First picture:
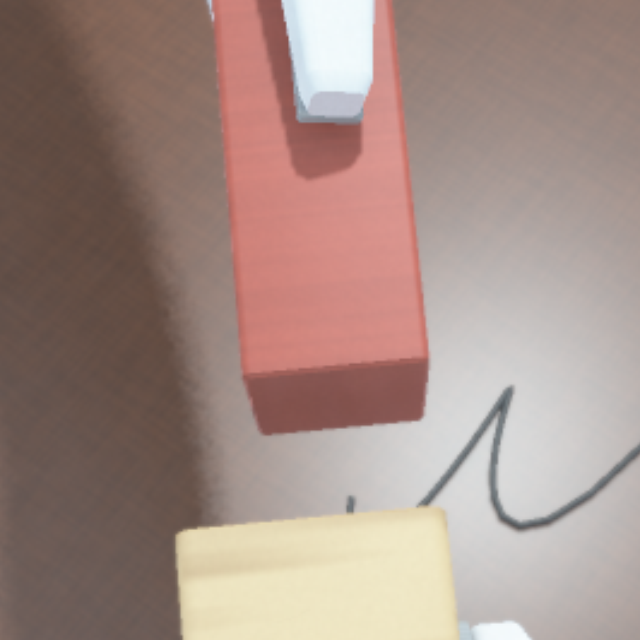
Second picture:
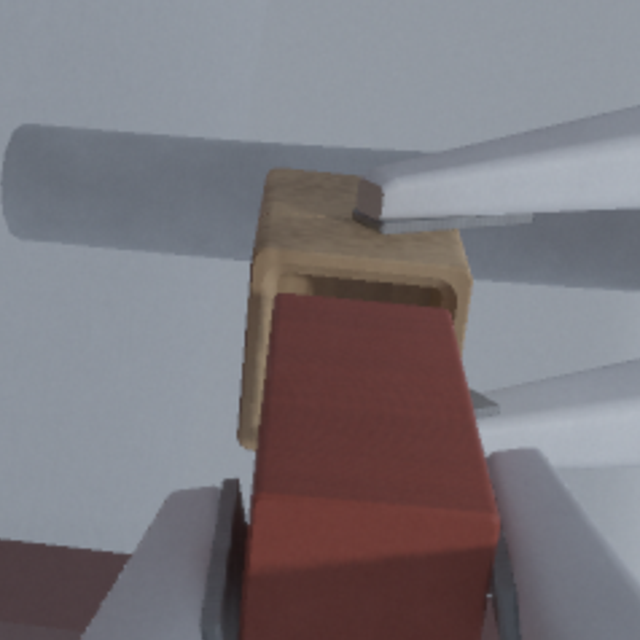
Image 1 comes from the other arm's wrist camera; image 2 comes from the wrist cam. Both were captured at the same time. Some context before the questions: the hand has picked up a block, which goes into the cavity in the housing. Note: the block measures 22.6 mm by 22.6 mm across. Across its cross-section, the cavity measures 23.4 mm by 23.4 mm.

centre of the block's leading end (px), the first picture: (339, 401)
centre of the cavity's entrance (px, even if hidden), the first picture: (316, 547)
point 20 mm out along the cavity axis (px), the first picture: (302, 394)
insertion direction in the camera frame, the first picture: [0.09, 0.98, -0.16]
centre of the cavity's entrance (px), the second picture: (352, 362)
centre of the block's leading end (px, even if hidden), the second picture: (353, 382)
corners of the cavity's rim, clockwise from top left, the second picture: (277, 275), (444, 292), (423, 444), (263, 429)
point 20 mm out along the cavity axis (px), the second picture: (354, 418)
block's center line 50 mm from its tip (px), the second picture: (361, 574)
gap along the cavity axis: 18.9 mm
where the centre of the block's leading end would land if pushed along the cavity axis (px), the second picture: (351, 331)
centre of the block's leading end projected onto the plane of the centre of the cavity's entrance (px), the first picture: (352, 545)

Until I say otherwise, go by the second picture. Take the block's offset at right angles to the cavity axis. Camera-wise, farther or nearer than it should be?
Nearer

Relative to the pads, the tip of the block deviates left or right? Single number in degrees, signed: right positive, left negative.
0

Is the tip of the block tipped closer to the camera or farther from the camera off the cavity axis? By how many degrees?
0°

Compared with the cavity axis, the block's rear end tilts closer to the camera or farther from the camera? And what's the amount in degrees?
0°

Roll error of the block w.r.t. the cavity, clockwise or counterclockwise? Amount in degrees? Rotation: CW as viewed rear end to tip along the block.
0°

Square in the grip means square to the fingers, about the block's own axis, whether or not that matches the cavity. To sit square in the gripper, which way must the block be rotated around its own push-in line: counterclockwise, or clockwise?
It must be rotated counterclockwise, by 14 degrees.

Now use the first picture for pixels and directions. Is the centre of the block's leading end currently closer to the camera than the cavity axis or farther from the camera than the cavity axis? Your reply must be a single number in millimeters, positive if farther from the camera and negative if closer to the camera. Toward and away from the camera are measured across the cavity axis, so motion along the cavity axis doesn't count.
+0.5

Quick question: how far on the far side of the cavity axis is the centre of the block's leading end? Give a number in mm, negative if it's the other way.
+0.5
